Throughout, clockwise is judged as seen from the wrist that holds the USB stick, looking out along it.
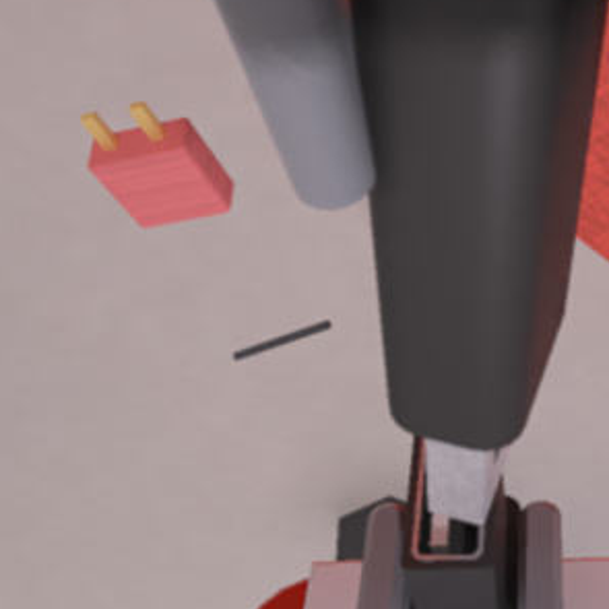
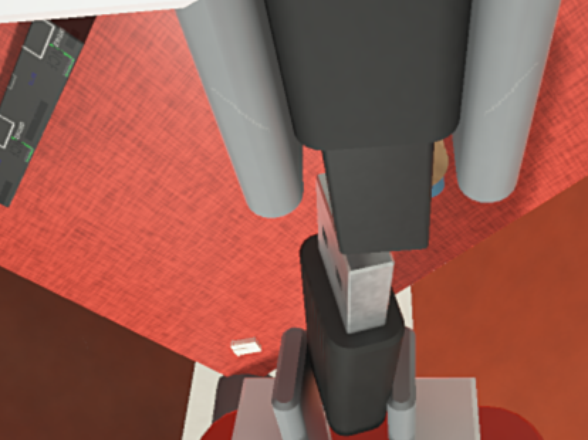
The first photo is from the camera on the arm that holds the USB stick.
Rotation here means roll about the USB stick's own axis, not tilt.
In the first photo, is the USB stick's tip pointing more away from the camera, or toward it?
away
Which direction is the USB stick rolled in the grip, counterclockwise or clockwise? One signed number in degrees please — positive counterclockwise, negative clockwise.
-18
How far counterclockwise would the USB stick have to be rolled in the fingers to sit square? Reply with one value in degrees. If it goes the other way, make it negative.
+18
